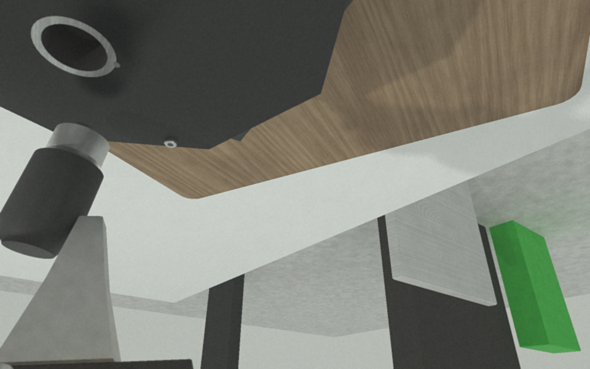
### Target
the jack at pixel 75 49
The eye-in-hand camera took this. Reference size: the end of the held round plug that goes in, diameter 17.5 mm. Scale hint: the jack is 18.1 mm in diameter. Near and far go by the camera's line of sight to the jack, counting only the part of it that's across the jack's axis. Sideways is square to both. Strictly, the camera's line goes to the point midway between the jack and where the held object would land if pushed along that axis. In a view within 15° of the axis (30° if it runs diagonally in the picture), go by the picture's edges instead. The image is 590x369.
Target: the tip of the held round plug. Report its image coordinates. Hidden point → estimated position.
(86, 133)
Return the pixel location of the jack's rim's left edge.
(41, 34)
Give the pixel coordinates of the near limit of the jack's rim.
(81, 28)
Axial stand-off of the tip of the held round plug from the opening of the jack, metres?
0.011 m
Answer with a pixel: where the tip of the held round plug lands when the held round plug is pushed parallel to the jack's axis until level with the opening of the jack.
(94, 108)
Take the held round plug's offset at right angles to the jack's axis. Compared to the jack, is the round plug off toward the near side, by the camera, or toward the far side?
Toward the far side, 26 mm.
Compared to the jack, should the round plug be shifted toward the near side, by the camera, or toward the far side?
Toward the near side, 26 mm.
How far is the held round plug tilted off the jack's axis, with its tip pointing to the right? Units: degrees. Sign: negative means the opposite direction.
+6
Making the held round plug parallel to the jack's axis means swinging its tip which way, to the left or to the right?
Left
